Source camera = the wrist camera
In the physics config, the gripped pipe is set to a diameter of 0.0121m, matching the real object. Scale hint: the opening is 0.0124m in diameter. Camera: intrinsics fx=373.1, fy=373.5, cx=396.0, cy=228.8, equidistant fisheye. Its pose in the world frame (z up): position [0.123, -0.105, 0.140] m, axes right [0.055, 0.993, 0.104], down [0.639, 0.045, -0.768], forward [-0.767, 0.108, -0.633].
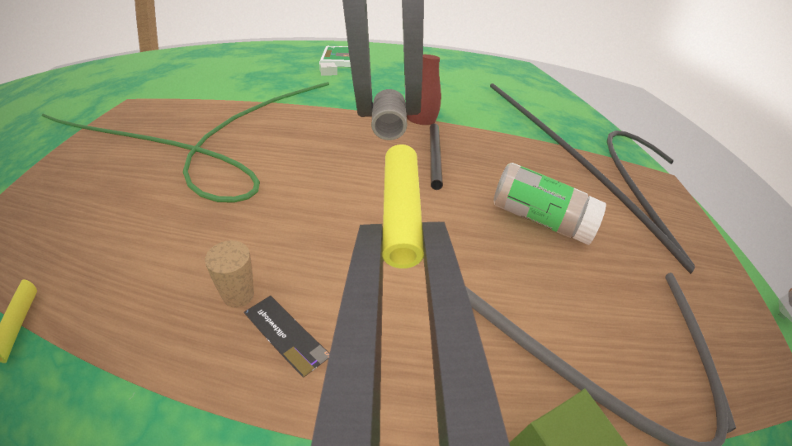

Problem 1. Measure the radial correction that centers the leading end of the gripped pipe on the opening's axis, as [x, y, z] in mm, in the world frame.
[-0.2, -4.6, -0.6]

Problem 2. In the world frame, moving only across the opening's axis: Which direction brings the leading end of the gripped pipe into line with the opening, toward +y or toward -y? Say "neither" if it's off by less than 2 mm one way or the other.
-y
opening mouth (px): [389, 125]
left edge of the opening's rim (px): [375, 126]

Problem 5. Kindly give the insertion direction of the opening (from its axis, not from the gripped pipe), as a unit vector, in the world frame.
[-0.99, 0.03, 0.10]

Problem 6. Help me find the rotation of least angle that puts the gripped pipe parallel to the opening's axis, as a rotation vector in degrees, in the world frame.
[0, -1, 1]
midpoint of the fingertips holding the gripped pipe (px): [402, 232]

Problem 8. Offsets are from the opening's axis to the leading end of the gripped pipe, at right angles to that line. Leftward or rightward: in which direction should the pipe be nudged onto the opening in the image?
Leftward

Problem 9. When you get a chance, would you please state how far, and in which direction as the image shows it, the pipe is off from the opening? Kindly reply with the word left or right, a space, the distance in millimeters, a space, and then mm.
right 4.6 mm
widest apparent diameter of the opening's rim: 28 px
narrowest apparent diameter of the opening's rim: 24 px
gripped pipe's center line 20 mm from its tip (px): [401, 191]
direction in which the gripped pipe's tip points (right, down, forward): [0.00, -0.72, 0.69]
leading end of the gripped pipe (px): [401, 157]
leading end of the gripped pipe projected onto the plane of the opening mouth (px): [399, 125]
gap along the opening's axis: 25.0 mm

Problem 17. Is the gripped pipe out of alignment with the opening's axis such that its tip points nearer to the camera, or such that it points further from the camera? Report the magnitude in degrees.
nearer, 1°
